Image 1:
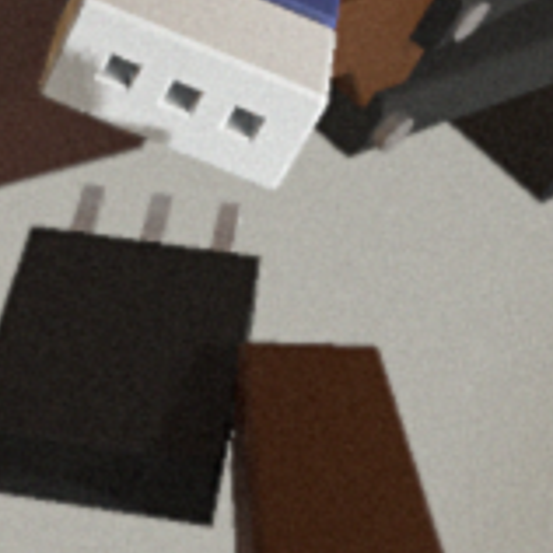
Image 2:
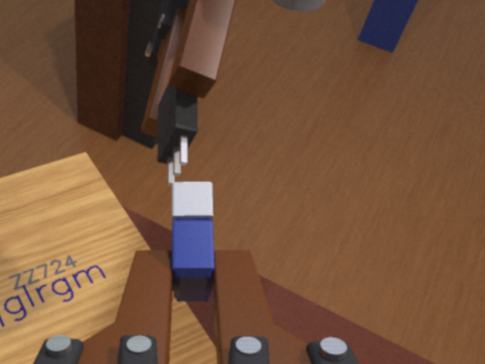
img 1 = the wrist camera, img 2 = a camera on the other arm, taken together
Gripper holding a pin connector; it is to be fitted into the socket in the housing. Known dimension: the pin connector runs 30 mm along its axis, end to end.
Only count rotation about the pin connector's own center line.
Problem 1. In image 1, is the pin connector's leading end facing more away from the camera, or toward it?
Away

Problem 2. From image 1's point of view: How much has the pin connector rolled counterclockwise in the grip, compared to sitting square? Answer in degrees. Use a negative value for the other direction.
-1

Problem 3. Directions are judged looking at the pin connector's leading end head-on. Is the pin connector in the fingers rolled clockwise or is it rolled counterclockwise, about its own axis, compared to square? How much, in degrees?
Counterclockwise, 1°

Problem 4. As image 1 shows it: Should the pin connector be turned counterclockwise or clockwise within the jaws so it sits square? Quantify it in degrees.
Counterclockwise, 1°

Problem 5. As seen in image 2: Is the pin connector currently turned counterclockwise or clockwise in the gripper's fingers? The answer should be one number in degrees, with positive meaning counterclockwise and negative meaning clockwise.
+1
